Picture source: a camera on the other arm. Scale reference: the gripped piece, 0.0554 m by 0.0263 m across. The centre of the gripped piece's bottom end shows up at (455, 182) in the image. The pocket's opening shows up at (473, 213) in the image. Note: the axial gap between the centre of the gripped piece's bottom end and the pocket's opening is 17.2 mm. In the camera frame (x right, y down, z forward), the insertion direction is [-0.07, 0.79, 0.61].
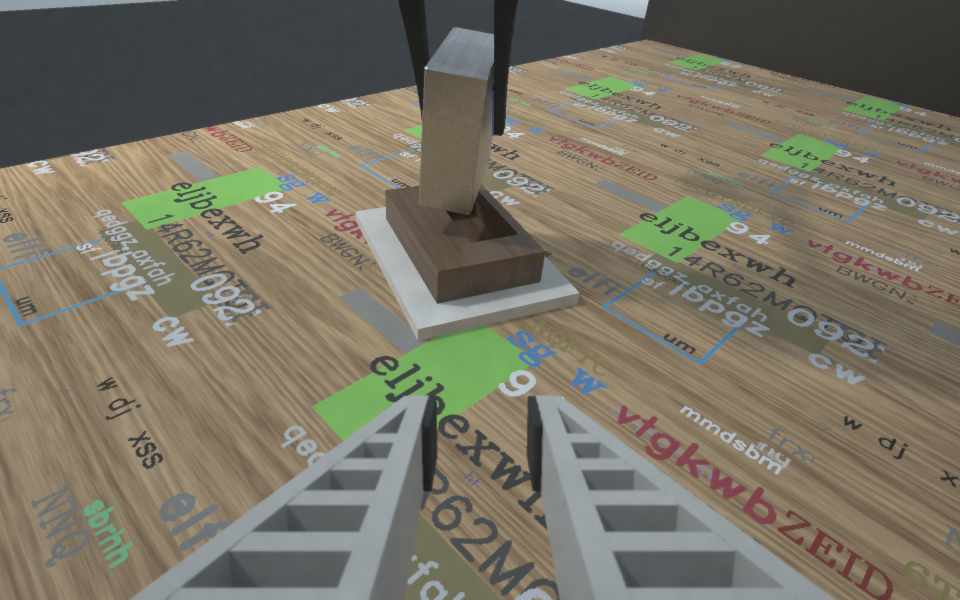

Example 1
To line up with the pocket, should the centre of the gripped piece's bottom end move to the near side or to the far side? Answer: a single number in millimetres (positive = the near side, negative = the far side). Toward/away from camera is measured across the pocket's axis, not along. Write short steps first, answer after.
Lower end at (455, 182), pocket at (473, 213)
Gap along the axis ≈ 17.2 mm
Pushed straight in, it lands at (454, 211)
Its miss has a component of 0.5 px to the far side
Scale that way ≈ 0.88 px/mm
Offset = 0.5 / 0.88 = 0.6 mm
=> 0.6
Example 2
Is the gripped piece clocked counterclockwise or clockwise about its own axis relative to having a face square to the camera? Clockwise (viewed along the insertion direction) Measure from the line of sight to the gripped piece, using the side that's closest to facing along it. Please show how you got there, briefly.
Across its lower end, its midline runs from (432, 177) to (479, 186)
Square to the camera, that would run from (431, 179) to (479, 184)
So it's rolled about 9° clockwise
=> clockwise
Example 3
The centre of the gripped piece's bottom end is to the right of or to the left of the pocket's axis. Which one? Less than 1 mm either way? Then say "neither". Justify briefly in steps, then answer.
Lower end at (455, 182), pocket at (473, 213)
Gap along the axis ≈ 17.2 mm
Pushed straight in, it lands at (454, 211)
Its miss has a component of 18.6 px left
Scale that way ≈ 1.83 px/mm
Offset = 18.6 / 1.83 = 10.2 mm
=> left
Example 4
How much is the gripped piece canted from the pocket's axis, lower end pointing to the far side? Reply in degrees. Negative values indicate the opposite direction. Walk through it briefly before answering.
If it were straight, the gripped piece would be seen about 65° from end-on
It's seen about 58° from end-on
Its top leans 65 - 58 = 7° to the near side, so its lower end points to the far side
=> 7
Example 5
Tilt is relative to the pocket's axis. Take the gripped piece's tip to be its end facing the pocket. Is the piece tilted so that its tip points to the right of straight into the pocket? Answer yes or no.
no
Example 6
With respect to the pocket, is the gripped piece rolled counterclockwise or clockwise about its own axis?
clockwise
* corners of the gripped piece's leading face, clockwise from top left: (444, 153), (488, 162), (469, 215), (419, 205)
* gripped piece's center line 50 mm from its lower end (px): (465, 88)
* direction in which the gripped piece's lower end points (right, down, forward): [-0.12, 0.72, 0.69]
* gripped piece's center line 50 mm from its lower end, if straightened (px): (460, 84)
